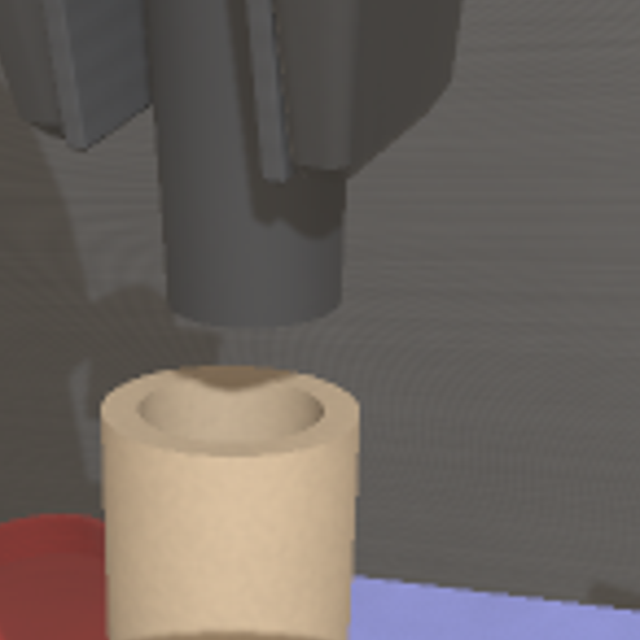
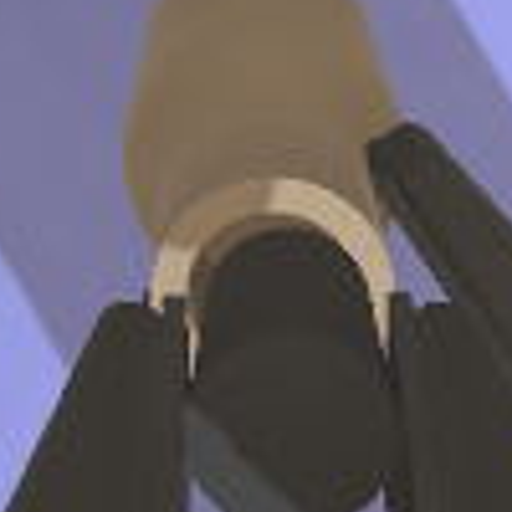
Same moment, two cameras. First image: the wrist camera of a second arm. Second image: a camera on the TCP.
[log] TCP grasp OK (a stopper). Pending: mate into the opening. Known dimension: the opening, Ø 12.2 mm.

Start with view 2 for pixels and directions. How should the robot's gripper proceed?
Shift the stopper 1 mm to the left and 1 mm away from the viewer. Then guide it straight in.
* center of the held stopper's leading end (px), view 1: (254, 299)
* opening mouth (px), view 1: (230, 408)
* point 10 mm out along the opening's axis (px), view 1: (232, 253)
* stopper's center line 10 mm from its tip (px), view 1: (252, 135)
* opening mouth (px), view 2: (273, 297)
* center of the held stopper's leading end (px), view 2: (288, 307)
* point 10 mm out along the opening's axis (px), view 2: (275, 340)
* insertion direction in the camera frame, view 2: [-0.08, -0.38, 0.92]
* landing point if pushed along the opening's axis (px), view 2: (286, 278)
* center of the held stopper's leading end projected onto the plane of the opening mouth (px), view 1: (253, 405)

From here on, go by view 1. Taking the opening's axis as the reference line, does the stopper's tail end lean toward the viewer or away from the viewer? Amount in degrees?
toward, 1.3 degrees
